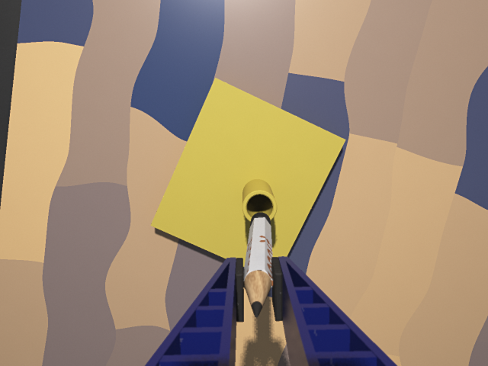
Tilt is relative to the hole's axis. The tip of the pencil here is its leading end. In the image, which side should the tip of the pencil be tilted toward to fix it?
Left
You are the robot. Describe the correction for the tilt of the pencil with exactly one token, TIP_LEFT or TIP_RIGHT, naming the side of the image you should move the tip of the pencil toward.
TIP_LEFT
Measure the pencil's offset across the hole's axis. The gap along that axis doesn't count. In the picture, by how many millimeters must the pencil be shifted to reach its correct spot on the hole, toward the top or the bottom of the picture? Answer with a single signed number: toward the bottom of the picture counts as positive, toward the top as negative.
-7 mm
